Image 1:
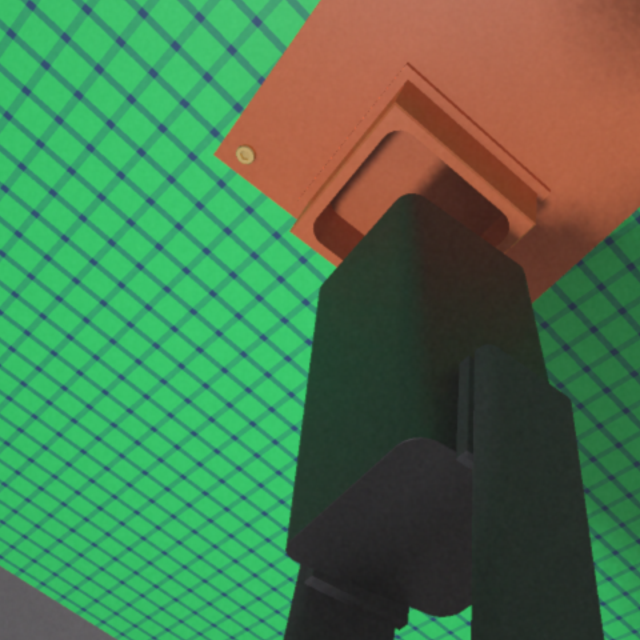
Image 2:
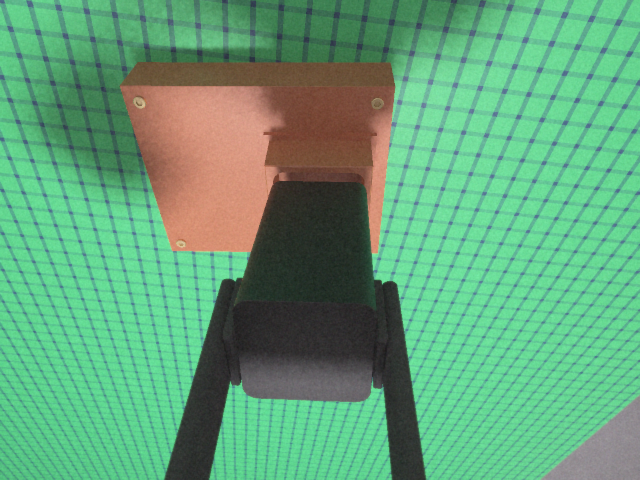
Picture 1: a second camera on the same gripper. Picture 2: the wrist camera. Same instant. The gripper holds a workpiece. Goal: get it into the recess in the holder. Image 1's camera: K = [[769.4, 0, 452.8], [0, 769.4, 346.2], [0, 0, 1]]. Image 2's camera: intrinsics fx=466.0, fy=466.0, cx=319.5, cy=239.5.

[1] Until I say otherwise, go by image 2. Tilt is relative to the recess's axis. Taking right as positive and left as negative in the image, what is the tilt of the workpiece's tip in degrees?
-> 2°

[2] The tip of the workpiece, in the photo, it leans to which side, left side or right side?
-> right

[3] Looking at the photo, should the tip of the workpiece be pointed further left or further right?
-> It should be pointed further left.

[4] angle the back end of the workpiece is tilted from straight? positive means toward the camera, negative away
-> +11°

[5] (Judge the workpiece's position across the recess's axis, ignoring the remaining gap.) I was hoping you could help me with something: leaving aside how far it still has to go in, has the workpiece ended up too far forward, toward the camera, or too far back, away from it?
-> forward

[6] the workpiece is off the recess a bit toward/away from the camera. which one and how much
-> toward, 6 mm
